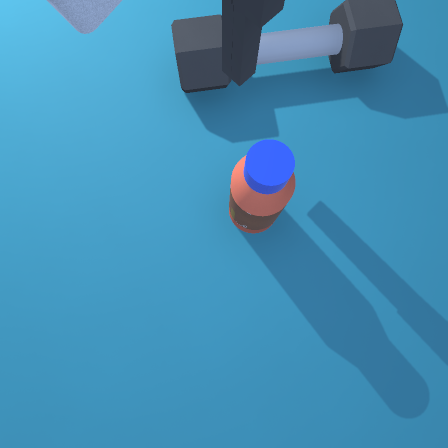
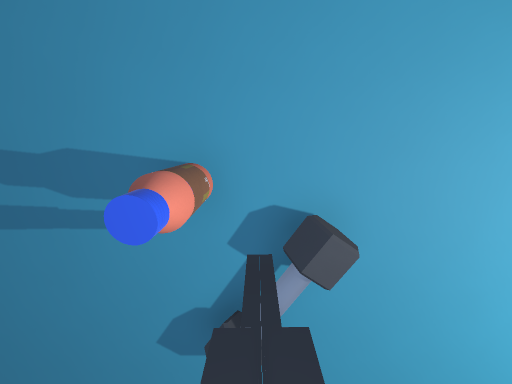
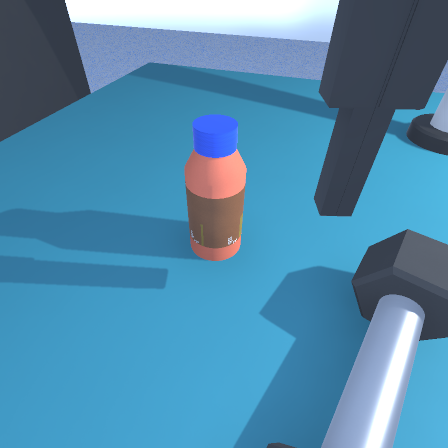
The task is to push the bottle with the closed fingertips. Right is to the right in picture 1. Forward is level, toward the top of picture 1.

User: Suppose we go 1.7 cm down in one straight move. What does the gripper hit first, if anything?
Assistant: Nothing
